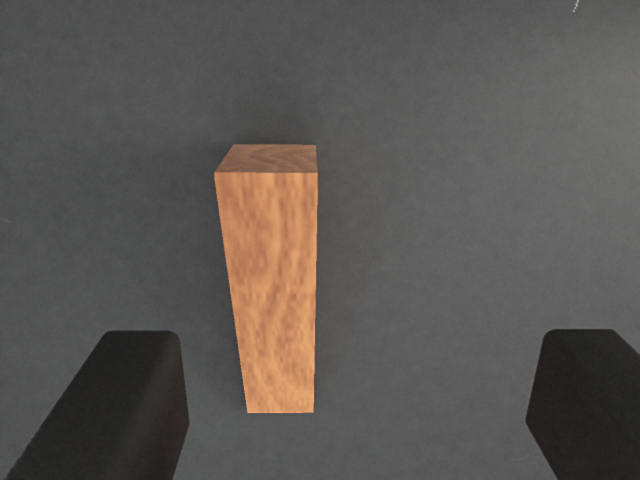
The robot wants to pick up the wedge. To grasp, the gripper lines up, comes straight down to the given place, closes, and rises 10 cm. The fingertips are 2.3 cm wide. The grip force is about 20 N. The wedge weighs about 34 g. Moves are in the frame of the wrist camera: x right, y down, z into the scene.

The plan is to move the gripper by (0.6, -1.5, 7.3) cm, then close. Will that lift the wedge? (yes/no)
no

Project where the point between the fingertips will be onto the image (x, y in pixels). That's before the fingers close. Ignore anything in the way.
(361, 271)
